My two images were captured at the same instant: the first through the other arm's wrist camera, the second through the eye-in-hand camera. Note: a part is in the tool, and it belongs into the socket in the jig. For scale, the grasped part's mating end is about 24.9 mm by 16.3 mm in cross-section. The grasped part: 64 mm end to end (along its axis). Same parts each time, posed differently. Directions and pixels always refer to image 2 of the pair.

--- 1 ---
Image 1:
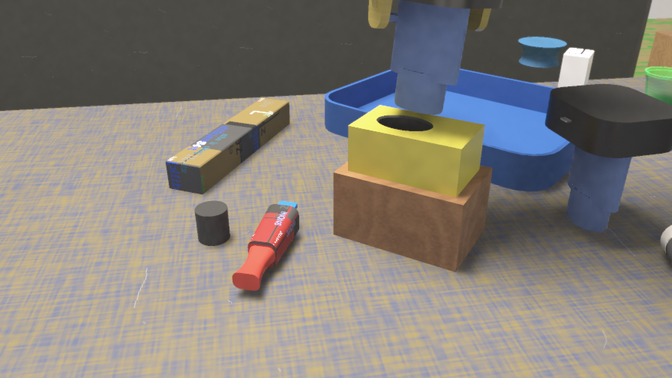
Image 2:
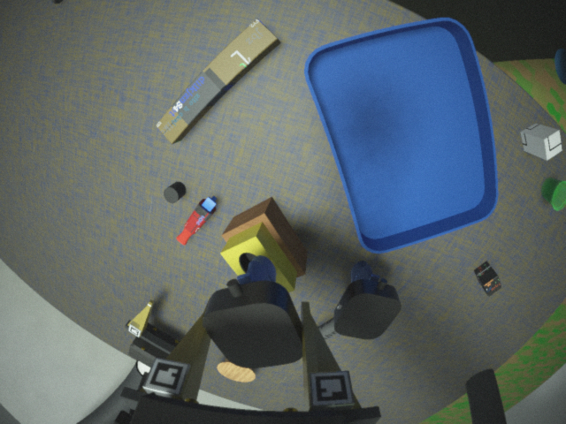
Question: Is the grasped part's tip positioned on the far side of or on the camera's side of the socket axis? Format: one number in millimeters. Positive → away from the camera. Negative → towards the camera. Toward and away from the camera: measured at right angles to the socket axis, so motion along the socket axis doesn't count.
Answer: -5.4
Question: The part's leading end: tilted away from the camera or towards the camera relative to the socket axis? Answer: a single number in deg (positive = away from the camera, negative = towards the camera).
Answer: 3
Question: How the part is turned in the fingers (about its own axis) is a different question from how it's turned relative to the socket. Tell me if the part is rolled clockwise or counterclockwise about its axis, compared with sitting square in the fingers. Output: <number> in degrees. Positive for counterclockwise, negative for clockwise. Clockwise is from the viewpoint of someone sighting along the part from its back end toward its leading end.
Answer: 19
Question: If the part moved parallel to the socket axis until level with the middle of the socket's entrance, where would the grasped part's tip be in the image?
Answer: [265, 265]
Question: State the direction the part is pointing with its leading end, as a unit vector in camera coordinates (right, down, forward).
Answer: [0.02, -0.39, 0.92]
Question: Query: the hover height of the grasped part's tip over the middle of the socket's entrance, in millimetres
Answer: 4.8

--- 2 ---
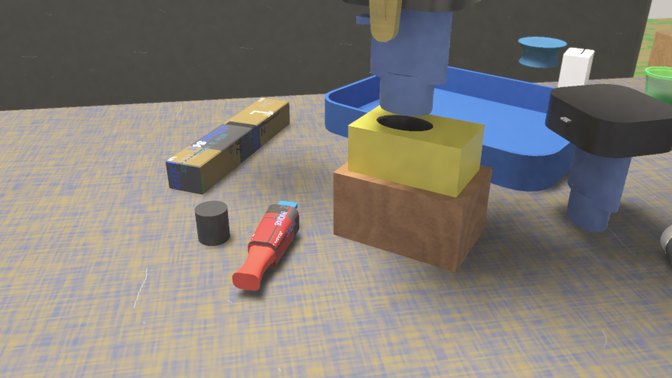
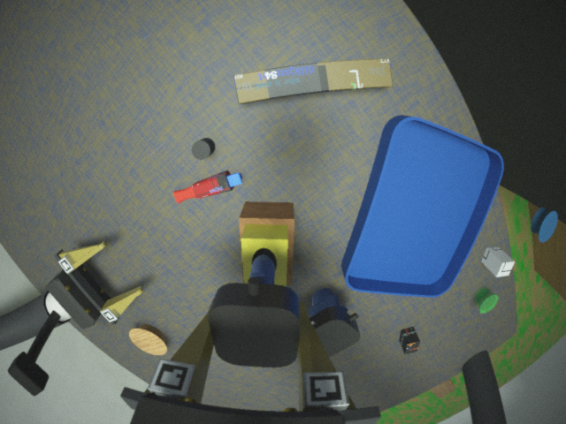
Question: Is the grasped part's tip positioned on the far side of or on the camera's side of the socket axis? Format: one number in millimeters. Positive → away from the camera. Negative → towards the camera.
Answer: 0.0
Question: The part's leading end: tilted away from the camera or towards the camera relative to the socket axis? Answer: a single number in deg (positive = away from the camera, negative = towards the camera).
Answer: 0
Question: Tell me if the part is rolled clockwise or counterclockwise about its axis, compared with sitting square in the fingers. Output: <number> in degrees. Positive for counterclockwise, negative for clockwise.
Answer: 0
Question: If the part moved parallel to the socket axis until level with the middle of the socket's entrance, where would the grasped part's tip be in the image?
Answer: [264, 263]
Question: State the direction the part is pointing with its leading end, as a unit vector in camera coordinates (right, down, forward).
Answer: [0.02, -0.39, 0.92]
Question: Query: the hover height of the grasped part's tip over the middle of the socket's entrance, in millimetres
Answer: 6.6

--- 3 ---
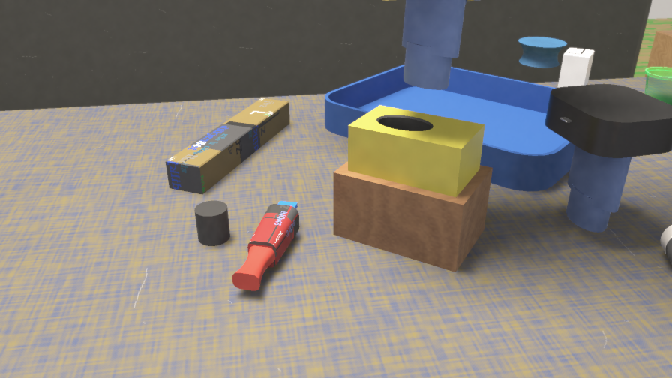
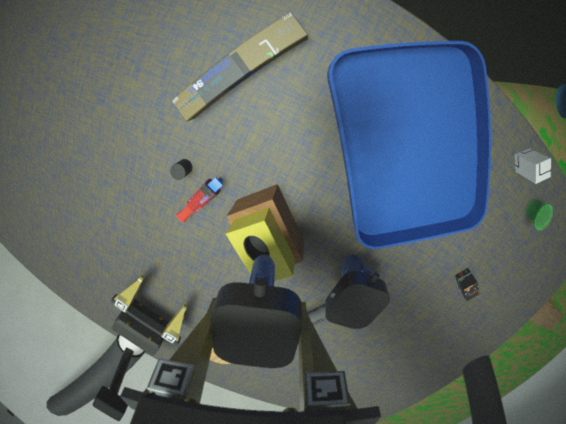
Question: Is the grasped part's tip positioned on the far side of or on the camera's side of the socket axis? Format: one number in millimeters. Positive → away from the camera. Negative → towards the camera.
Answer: 0.7
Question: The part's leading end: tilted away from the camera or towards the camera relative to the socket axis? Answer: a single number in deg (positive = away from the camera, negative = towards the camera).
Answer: 4
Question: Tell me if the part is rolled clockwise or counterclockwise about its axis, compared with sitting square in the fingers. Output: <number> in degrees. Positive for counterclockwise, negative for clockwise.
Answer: -6
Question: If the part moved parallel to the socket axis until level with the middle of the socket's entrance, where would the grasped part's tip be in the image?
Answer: [267, 254]
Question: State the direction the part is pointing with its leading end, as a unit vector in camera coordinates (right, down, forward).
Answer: [0.03, -0.40, 0.92]
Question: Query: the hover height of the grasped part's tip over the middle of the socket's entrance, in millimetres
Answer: 17.5

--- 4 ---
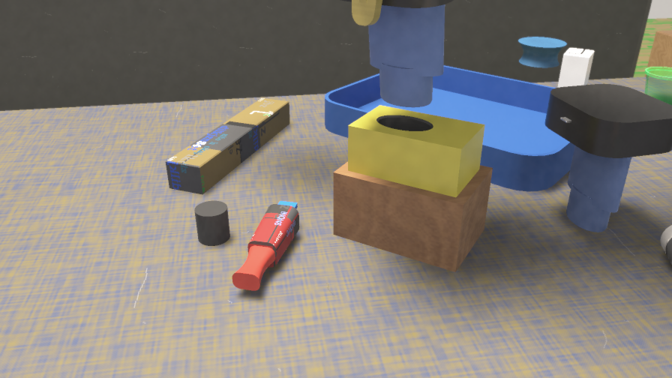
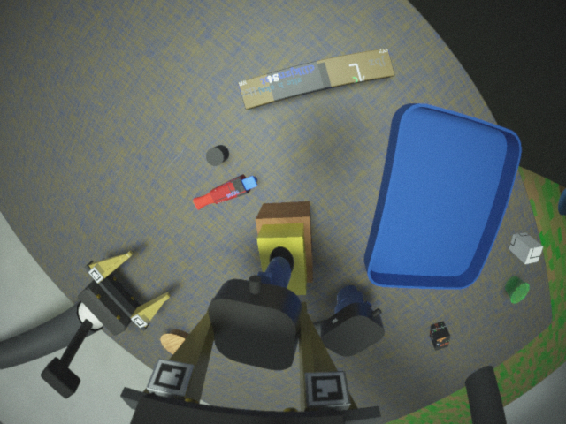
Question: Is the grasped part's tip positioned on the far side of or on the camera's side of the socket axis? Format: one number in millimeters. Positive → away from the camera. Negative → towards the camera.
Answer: 0.1
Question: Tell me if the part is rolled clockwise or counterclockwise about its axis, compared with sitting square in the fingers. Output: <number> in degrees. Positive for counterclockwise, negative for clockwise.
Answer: 0
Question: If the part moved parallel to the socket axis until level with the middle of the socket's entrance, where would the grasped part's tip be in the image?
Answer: [281, 262]
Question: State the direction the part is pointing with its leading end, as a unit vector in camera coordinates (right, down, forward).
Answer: [0.23, -0.36, 0.90]
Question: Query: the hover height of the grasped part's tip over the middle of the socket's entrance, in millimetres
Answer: 11.2

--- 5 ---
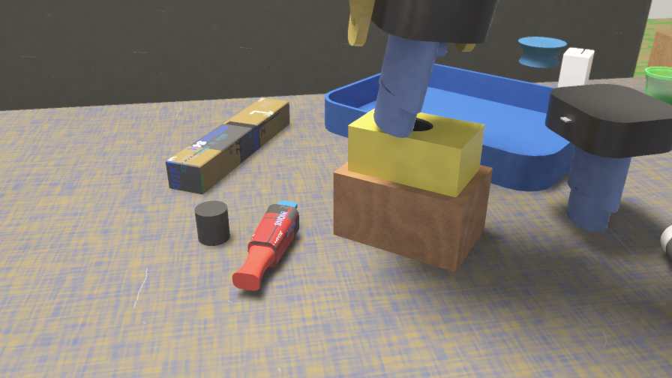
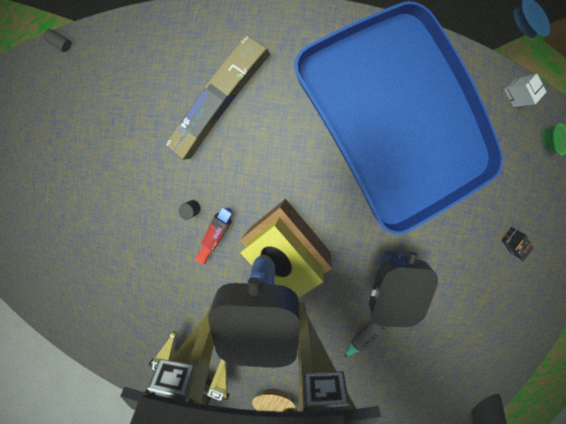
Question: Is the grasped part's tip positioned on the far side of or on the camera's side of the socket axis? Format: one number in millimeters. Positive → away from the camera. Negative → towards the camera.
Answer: 7.7
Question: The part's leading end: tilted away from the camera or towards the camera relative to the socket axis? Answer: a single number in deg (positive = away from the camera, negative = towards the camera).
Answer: -6
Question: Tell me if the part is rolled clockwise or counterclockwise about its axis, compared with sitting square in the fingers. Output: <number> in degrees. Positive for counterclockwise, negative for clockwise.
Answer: 0
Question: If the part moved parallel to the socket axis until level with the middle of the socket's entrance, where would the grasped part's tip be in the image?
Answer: [264, 267]
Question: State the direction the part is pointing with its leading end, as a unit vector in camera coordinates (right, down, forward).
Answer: [0.02, -0.39, 0.92]
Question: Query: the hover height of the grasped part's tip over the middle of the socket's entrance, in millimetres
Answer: 2.1
